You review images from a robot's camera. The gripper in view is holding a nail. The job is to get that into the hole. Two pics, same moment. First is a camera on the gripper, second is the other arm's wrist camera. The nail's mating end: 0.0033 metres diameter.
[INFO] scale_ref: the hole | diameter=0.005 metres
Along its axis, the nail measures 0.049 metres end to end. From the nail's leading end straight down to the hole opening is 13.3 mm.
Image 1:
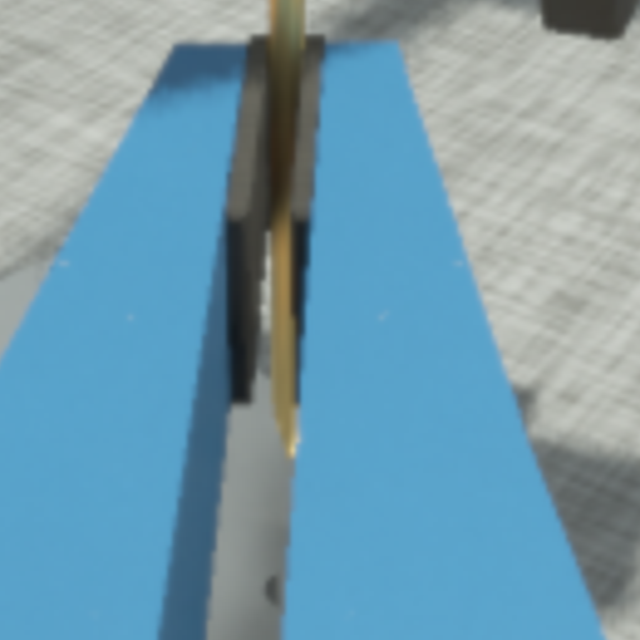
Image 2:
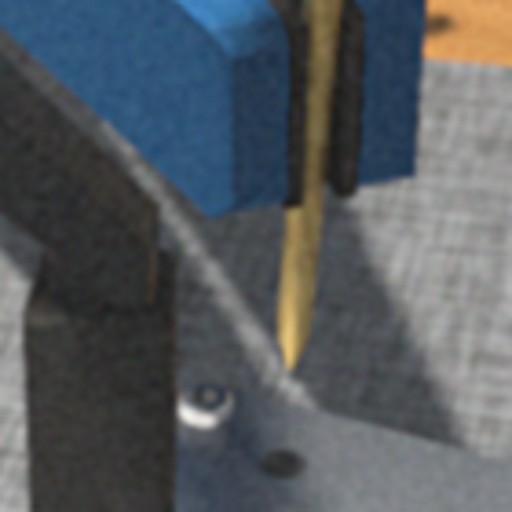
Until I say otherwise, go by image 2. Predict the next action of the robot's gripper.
Swing the nail's top 3.1° left and 7.5° farther from the camera, pivoting on its lower end. Shift the nail 1.5 mm farther from the camera. Then guide it straight in.
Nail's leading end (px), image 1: (290,457)
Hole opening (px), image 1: (290,589)
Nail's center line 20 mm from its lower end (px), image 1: (288,253)
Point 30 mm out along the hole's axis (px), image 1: (286,311)
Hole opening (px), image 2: (283,464)
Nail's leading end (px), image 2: (290,368)
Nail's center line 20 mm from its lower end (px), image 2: (304,206)
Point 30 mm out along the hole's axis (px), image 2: (286,213)
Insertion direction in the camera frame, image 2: [0.02, 0.78, 0.62]
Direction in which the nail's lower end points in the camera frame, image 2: [-0.03, 0.69, 0.72]
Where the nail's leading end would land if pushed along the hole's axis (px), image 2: (289,473)
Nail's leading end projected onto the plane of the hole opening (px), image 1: (291,577)
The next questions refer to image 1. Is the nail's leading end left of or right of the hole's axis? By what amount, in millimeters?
0.1 mm right
